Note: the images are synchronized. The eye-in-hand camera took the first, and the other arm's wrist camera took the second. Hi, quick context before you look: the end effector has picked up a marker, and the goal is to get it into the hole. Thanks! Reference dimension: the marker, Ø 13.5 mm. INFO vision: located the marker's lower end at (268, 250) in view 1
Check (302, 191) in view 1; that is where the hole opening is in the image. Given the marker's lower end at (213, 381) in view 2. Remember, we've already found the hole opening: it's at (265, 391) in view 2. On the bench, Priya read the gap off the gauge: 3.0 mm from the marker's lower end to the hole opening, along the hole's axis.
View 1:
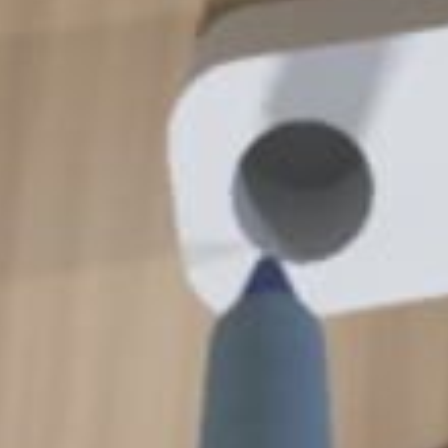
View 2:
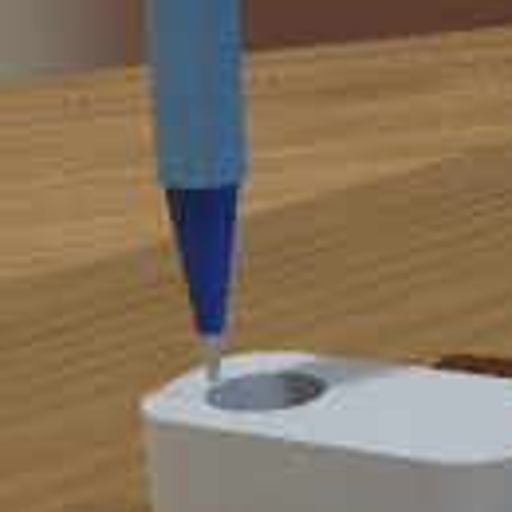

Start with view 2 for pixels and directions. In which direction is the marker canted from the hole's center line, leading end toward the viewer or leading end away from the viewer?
Away
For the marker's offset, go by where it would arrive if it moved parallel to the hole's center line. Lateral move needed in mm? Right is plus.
7.7 mm
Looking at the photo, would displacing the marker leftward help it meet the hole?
No
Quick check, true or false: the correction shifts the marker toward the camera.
False
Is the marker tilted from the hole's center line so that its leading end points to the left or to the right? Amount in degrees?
Left, 2°
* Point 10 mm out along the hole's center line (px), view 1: (300, 217)
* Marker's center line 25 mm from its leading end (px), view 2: (203, 222)
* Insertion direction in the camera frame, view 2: [0.06, 0.96, 0.28]
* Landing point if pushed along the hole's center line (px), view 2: (215, 399)
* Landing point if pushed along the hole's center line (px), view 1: (269, 242)
